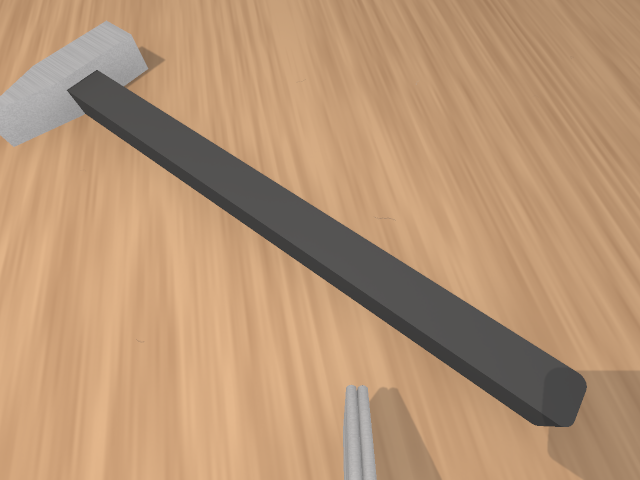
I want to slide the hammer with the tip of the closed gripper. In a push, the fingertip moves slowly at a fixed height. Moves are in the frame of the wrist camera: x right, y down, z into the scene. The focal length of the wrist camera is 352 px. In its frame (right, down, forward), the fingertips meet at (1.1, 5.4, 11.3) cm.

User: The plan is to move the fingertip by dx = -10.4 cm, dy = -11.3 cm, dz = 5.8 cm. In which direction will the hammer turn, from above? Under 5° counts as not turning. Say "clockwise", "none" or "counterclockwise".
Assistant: counterclockwise

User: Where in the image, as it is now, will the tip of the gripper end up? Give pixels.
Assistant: (127, 118)

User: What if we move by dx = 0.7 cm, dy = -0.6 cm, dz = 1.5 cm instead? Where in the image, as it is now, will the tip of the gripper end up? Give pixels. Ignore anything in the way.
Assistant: (370, 371)

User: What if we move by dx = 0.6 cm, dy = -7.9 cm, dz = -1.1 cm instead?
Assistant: (380, 156)
